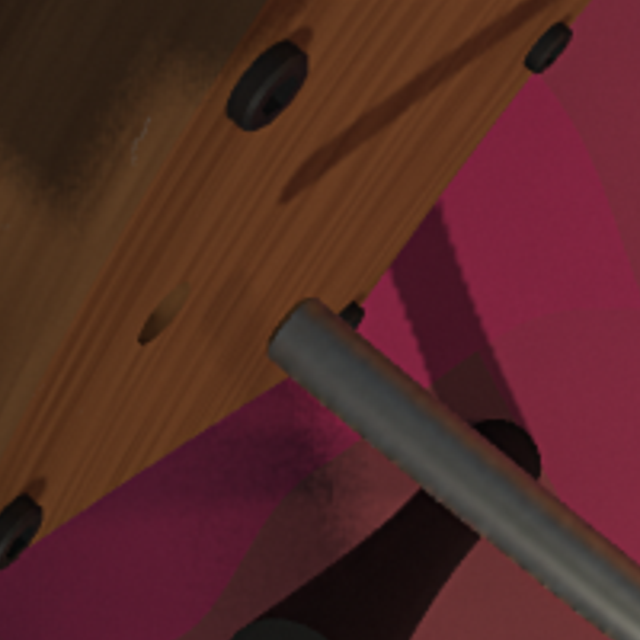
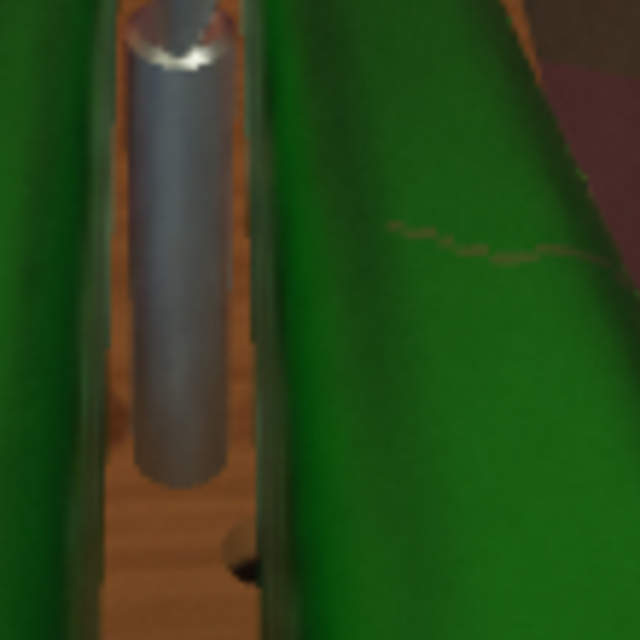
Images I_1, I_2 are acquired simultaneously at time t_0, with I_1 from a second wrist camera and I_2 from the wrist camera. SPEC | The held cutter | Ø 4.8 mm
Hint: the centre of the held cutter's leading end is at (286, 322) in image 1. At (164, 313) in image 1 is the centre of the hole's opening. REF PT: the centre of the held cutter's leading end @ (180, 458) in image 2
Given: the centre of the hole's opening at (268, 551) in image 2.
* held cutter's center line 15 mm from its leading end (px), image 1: (468, 475)
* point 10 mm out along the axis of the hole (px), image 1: (279, 412)
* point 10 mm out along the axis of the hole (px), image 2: (273, 434)
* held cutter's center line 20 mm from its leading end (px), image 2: (180, 186)
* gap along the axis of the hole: 6.9 mm
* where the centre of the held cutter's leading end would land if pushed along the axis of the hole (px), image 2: (180, 538)
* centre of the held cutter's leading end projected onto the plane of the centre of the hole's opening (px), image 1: (207, 254)
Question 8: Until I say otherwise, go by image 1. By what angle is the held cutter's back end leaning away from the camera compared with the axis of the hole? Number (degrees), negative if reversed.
0
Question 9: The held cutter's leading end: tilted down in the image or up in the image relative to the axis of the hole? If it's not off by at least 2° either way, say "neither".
neither
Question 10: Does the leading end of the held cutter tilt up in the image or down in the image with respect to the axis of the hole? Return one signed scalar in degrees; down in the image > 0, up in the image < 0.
0
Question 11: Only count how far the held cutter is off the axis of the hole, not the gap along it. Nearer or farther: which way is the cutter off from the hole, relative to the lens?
Nearer
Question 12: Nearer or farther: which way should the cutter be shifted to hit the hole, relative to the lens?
Farther
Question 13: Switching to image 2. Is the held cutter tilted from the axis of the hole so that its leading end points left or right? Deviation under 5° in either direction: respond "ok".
ok
